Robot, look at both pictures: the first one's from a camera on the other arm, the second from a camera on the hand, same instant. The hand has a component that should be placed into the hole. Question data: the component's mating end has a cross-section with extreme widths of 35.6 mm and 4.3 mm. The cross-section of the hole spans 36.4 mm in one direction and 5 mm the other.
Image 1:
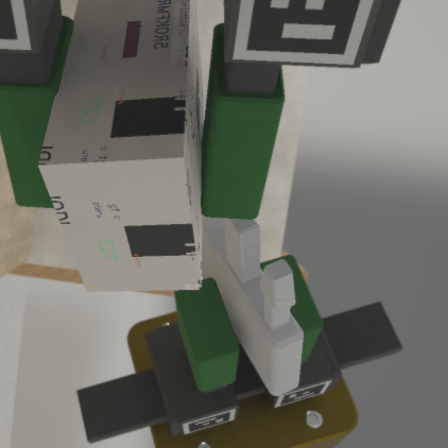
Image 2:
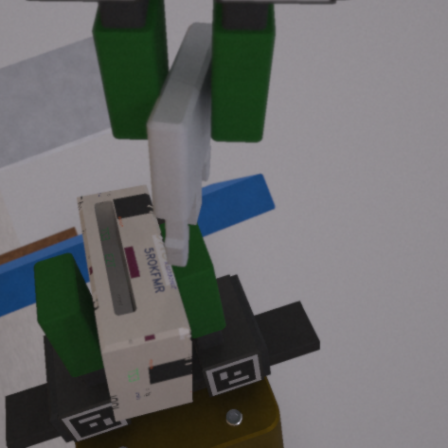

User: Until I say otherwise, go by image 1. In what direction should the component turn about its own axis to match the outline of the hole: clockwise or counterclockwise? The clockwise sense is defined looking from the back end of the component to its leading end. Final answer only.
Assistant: counterclockwise

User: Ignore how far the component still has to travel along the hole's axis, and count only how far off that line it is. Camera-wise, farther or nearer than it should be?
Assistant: Nearer

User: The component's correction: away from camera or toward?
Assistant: Away from the camera.

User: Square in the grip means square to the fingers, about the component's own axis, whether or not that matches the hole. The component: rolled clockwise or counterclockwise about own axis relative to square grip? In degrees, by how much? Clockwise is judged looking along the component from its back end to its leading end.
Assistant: clockwise, 8 deg
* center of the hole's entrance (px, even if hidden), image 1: (136, 193)
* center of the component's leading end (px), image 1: (241, 216)
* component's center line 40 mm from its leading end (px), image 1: (245, 321)
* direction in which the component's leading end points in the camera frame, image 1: [-0.15, -0.63, -0.76]
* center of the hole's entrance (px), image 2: (113, 252)
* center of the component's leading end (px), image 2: (190, 214)
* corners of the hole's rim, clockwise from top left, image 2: (93, 203), (112, 200), (137, 311), (115, 316)
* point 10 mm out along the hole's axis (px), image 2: (109, 224)
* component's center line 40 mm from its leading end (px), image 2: (188, 72)
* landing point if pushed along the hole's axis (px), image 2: (190, 233)
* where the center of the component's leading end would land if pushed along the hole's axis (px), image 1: (240, 193)
